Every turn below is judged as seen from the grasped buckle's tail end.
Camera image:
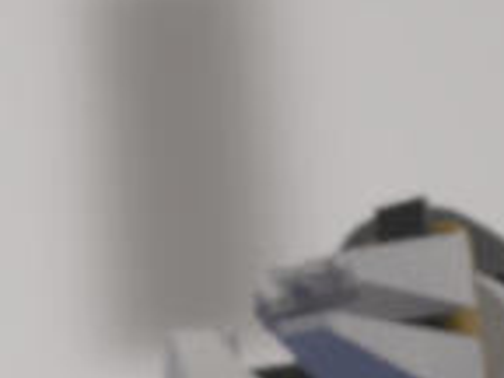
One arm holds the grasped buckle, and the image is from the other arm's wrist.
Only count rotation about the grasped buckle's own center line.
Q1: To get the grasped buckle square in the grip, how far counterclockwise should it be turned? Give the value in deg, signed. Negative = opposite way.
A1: 17.2
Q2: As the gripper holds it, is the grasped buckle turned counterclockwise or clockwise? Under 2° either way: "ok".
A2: Clockwise
